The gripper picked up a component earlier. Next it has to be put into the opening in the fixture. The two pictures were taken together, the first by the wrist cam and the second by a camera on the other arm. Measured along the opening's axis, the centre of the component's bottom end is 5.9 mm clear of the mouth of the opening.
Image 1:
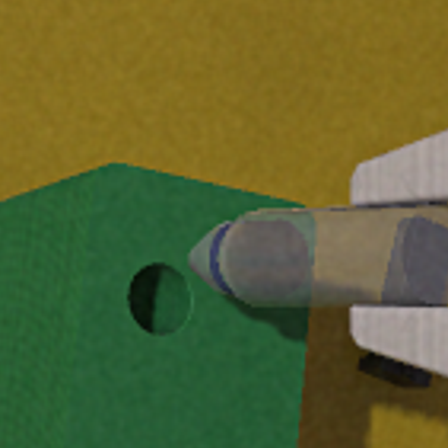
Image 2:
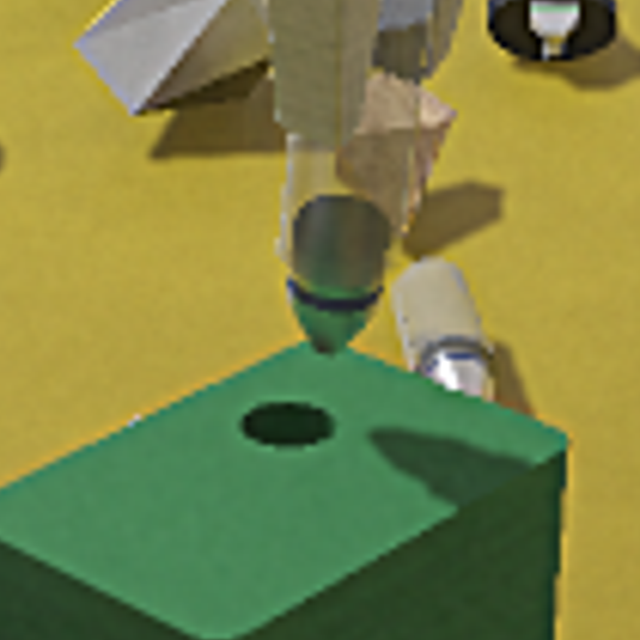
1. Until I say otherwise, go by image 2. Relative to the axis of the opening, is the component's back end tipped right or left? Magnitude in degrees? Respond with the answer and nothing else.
Right, 5.0°
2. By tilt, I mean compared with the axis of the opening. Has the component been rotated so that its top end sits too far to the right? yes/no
yes
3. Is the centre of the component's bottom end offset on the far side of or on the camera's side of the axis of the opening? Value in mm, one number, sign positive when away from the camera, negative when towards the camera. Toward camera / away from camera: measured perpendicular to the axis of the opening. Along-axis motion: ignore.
2.5
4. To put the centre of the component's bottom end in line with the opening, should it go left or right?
Left
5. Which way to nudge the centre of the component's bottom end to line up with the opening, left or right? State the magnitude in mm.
Left, 3.0 mm
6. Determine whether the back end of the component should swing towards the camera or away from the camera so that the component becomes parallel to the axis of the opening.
Away
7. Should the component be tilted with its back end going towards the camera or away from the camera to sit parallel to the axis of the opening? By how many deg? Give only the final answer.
Away, 9.4°
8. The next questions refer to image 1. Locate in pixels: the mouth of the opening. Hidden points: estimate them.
[160, 299]
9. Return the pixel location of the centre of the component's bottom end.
[199, 259]
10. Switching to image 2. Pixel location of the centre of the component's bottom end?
[327, 344]
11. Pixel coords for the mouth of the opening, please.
[289, 424]
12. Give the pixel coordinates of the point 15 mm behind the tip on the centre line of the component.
[347, 183]
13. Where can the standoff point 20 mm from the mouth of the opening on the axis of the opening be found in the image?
[290, 191]
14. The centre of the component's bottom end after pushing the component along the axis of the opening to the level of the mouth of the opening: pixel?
[326, 410]
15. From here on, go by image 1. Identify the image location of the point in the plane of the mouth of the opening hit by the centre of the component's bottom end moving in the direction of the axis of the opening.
[169, 265]
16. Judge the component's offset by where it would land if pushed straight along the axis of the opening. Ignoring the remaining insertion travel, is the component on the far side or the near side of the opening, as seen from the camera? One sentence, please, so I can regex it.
It is on the far side.
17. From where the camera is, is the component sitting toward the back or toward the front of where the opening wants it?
back
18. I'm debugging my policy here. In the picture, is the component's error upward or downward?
Upward
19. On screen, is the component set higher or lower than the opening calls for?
higher
